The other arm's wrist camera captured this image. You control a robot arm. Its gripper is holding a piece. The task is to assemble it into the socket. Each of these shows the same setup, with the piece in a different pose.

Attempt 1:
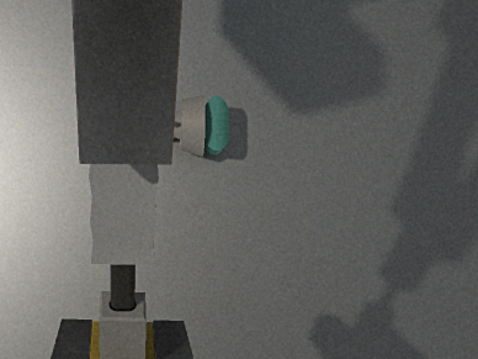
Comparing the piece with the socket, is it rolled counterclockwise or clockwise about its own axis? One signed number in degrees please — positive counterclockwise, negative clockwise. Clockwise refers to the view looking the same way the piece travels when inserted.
0
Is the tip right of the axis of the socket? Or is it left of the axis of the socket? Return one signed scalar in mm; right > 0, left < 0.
0.0
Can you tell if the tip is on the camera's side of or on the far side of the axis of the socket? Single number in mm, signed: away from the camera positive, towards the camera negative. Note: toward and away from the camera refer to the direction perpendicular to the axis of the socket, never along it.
0.0
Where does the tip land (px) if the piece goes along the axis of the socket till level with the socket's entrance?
(122, 304)

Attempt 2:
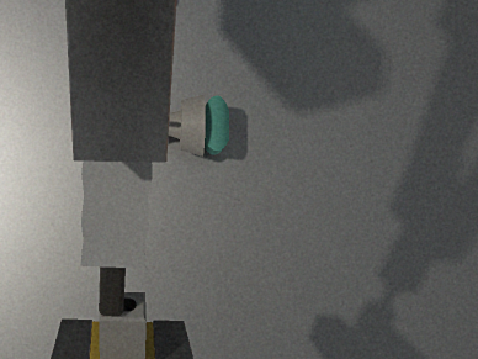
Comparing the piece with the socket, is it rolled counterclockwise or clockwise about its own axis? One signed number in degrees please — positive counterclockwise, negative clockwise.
0
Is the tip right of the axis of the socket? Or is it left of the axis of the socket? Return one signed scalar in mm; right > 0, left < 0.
-1.9
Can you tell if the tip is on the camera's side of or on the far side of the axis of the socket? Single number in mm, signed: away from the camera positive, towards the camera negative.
-2.0
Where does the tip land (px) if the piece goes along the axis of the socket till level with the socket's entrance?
(111, 314)

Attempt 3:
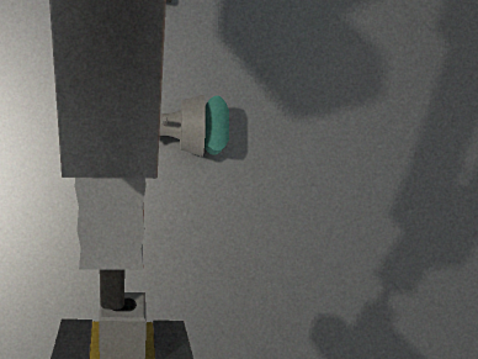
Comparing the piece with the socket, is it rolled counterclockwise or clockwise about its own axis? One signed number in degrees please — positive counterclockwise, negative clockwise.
0
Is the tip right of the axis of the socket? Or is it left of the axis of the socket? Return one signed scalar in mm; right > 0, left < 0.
-1.7
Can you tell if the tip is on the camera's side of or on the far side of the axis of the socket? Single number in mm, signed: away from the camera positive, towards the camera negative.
-0.1
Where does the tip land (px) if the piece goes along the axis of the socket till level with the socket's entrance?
(112, 304)
